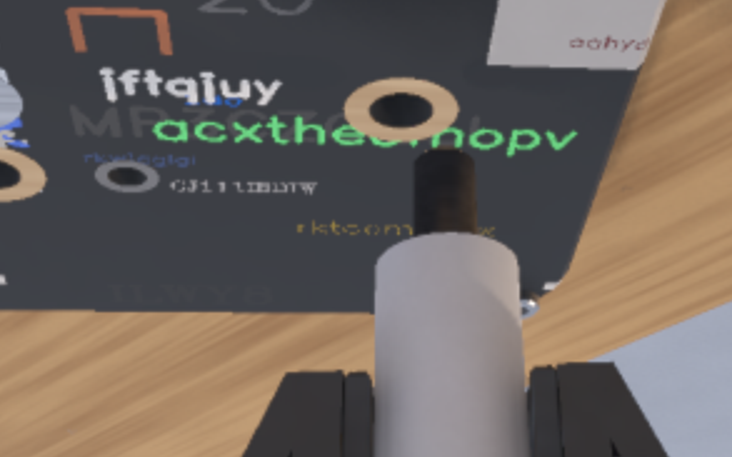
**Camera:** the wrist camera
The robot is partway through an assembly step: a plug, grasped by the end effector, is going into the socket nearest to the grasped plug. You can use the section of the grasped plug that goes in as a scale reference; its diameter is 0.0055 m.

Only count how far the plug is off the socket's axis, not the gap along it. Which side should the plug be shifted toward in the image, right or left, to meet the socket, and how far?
Left, 3.9 mm
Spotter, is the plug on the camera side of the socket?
Yes
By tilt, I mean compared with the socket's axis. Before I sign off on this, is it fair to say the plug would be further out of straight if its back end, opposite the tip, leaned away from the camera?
No
